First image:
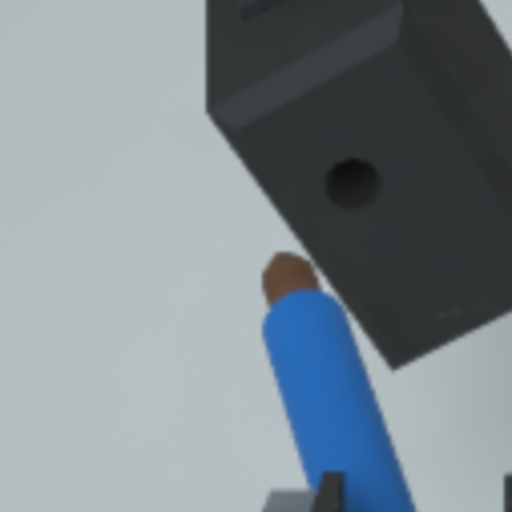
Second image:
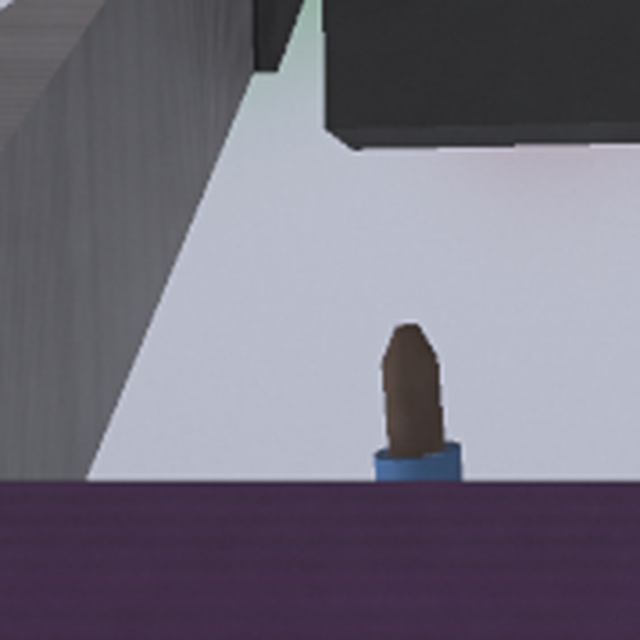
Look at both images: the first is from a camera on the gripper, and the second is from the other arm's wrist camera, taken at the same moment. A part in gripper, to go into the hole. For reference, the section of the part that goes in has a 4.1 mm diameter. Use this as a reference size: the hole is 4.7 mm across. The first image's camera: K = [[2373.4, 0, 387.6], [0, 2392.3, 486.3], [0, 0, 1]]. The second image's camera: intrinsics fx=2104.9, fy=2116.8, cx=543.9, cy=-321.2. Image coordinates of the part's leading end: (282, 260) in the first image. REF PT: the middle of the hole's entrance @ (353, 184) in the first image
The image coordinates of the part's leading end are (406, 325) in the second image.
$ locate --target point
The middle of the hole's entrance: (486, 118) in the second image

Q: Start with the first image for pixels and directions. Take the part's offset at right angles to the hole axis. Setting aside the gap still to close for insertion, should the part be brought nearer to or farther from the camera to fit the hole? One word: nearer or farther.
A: farther
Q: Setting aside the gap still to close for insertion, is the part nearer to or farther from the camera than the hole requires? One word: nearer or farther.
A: nearer
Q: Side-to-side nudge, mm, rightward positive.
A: 6 mm
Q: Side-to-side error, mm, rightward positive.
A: -6 mm
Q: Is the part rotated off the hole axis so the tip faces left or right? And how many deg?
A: 9° left
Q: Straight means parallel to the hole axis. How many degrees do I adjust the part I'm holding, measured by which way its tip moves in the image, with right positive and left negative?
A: 9°
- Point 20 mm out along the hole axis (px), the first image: (366, 329)
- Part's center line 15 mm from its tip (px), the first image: (322, 378)
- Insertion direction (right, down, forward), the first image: [-0.06, -0.63, 0.77]
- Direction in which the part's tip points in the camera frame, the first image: [-0.22, -0.61, 0.76]
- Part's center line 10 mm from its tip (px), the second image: (418, 470)
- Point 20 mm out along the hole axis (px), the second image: (489, 404)
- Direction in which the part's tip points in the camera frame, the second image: [-0.09, -0.99, 0.13]
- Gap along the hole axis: 0.015 m
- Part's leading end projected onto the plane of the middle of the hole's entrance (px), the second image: (404, 110)
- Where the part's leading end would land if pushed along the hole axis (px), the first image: (277, 151)
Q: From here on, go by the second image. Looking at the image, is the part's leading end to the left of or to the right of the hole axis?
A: Left
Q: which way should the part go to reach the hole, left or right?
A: right
